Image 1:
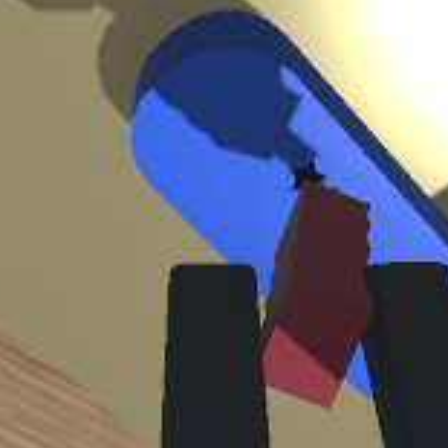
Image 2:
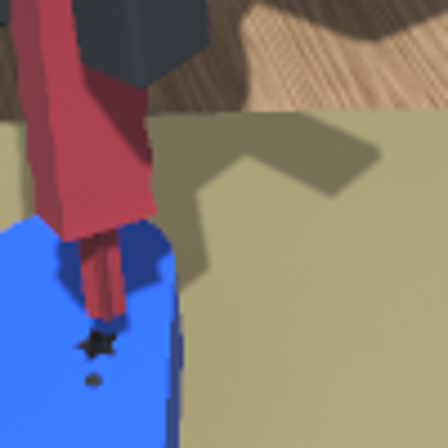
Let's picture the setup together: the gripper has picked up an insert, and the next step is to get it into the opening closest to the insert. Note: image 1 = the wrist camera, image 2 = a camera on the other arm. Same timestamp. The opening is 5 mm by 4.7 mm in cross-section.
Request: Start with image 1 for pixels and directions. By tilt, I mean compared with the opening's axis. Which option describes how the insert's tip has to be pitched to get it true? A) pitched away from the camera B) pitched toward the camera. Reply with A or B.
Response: B
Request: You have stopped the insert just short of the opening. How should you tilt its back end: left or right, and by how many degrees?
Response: Right, 6°
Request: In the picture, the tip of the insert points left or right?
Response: right
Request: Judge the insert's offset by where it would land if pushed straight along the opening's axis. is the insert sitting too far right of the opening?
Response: yes
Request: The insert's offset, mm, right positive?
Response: 1.9 mm
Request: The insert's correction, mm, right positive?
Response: -1.9 mm
